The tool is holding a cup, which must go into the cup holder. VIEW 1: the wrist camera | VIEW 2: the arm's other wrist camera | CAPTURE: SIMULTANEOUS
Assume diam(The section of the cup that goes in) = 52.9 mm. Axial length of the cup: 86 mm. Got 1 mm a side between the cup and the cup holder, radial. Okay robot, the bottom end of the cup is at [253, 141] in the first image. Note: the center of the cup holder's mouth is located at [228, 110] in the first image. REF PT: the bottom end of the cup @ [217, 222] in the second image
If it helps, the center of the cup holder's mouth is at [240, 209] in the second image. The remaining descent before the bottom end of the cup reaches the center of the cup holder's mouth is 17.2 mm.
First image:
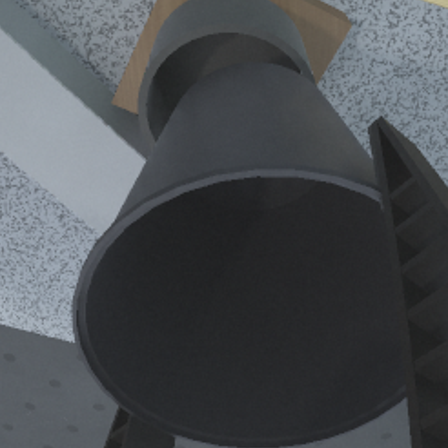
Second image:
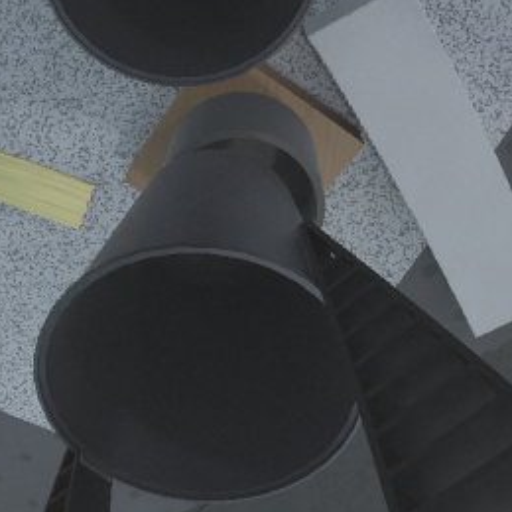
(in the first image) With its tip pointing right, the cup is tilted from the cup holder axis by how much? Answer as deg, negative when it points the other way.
0
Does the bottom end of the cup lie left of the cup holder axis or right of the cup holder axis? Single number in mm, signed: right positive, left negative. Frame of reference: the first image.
7.6
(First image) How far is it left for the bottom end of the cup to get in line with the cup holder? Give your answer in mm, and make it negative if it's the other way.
7.6
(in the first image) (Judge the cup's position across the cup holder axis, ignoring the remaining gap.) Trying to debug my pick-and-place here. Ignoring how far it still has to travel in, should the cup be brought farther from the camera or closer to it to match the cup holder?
Closer
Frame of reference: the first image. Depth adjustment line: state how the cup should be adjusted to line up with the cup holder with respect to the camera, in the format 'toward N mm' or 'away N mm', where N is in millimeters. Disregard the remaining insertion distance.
toward 2.8 mm
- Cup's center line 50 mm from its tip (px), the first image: [260, 235]
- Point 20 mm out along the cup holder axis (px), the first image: [228, 138]
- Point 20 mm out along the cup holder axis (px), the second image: [238, 236]
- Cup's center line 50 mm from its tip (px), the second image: [208, 308]
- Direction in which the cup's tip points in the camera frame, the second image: [0.07, -0.62, 0.78]
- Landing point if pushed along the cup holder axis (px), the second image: [219, 199]
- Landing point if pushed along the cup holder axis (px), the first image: [251, 117]
